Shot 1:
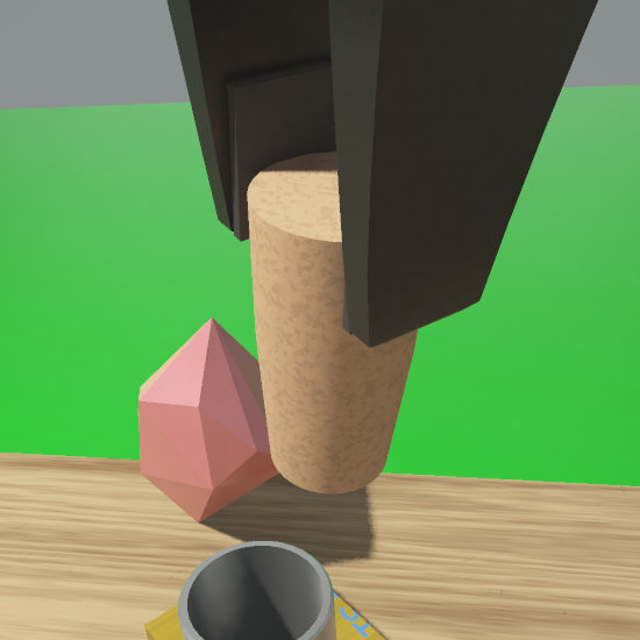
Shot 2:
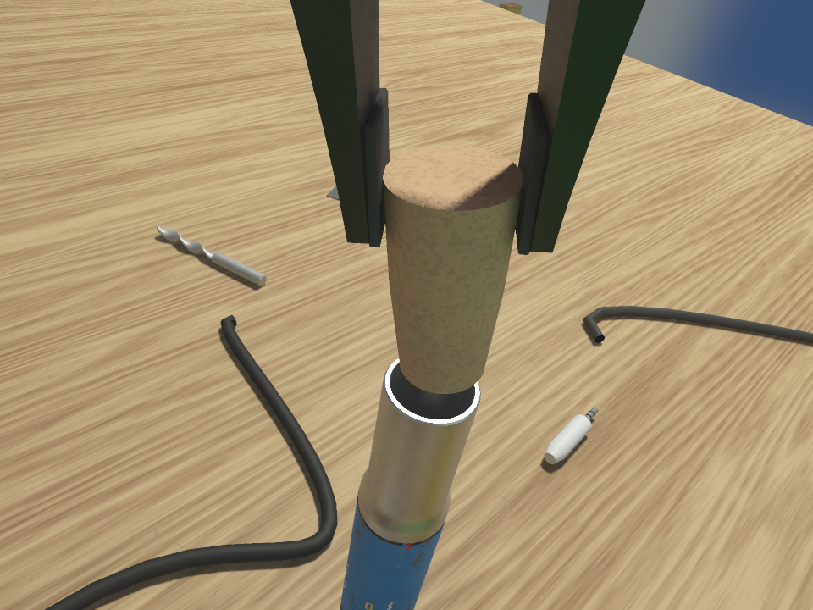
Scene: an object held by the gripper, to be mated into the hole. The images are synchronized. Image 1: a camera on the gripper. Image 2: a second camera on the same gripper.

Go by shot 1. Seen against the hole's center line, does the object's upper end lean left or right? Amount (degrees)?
Right, 4°
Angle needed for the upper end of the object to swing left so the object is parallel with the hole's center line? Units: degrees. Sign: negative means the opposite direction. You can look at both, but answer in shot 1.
4
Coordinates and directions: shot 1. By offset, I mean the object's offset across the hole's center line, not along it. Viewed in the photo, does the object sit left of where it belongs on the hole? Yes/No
No
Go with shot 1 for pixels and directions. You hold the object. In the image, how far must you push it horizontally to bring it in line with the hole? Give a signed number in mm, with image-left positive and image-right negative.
+12 mm
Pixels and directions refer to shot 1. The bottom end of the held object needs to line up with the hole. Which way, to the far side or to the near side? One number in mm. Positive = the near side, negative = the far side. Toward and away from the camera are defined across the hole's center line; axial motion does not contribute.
6
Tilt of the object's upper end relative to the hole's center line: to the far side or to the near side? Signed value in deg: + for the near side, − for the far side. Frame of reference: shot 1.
7
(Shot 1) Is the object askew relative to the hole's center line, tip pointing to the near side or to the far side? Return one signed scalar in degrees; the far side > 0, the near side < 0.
7
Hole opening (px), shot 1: x=255, y=595
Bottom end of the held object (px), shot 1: x=328, y=449
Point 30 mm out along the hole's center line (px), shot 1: x=231, y=432
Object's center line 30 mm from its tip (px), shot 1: x=339, y=260
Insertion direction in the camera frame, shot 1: [0.08, 0.83, 0.55]
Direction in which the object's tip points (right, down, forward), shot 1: [0.00, 0.77, 0.64]
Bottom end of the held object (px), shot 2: x=442, y=361
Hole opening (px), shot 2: x=432, y=384
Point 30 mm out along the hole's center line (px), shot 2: x=458, y=282
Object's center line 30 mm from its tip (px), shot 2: x=449, y=223
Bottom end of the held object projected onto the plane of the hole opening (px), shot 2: x=423, y=431
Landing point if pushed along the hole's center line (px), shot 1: x=335, y=558
